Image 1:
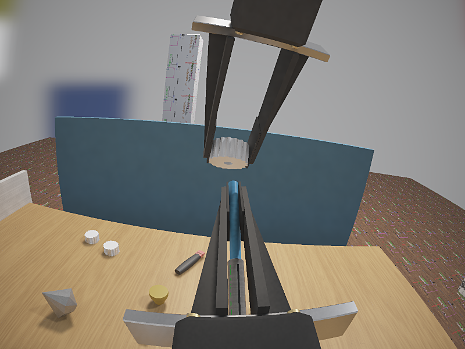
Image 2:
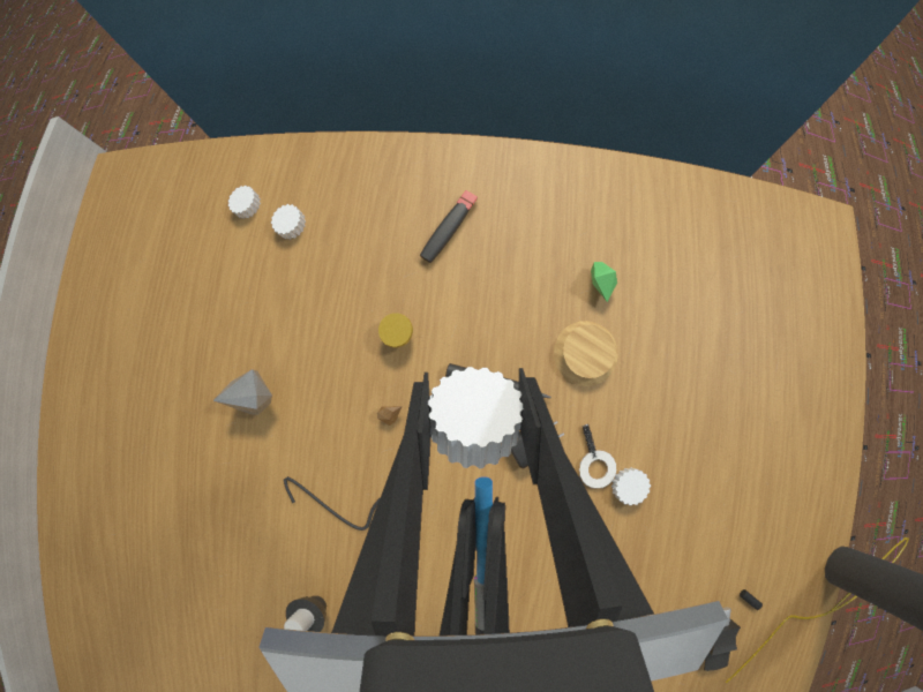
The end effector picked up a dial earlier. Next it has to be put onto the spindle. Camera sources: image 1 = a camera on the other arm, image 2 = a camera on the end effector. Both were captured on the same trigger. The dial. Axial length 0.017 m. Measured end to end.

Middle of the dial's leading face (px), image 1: [228, 163]
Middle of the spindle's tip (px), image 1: [233, 183]
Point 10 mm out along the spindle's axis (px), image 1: [232, 173]
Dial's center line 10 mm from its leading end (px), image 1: [229, 152]
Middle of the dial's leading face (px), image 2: [474, 429]
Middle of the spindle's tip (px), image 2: [483, 482]
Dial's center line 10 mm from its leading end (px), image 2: [475, 415]
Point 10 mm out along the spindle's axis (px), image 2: [483, 463]
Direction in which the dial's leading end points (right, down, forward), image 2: [0.00, 0.65, 0.76]
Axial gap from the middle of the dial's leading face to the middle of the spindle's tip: 24.3 mm
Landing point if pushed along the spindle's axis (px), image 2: [476, 477]
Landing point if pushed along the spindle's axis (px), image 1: [228, 185]

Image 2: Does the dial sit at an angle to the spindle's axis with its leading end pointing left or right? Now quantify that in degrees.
3° left

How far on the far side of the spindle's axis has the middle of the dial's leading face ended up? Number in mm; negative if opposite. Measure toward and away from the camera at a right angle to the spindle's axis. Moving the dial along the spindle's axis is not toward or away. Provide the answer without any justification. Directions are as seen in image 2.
+3.2

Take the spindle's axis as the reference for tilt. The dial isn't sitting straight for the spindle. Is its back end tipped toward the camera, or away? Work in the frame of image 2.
Toward

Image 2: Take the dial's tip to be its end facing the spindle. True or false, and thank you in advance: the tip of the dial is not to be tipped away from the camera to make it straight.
True

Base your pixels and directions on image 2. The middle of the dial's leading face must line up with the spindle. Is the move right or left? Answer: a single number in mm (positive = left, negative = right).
-3.1

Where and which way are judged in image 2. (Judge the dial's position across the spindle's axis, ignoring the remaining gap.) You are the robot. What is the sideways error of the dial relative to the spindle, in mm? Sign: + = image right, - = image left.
-3.1 mm

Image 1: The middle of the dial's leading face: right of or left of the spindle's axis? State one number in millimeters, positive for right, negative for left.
-3.6
